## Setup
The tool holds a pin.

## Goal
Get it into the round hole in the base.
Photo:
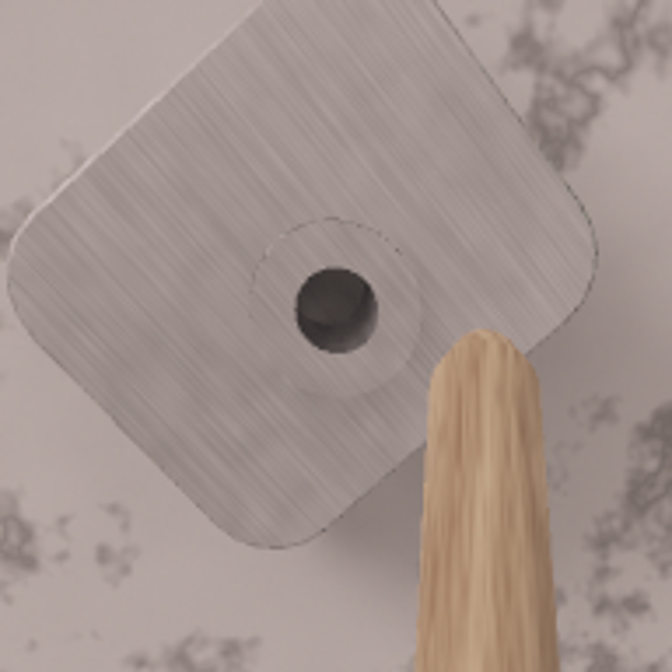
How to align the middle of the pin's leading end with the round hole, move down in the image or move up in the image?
Down
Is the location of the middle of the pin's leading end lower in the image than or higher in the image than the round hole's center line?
Higher
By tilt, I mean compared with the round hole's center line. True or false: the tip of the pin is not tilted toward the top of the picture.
False
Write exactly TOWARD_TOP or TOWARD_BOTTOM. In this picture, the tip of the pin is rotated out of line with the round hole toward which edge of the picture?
TOWARD_TOP
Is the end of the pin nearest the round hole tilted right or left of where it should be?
right
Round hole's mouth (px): (337, 311)
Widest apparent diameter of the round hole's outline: 87 px
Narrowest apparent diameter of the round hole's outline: 82 px
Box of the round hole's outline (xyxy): [295, 267, 378, 353]
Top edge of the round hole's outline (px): (334, 267)
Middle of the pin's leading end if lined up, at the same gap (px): (376, 407)
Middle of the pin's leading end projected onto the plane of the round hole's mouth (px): (412, 280)
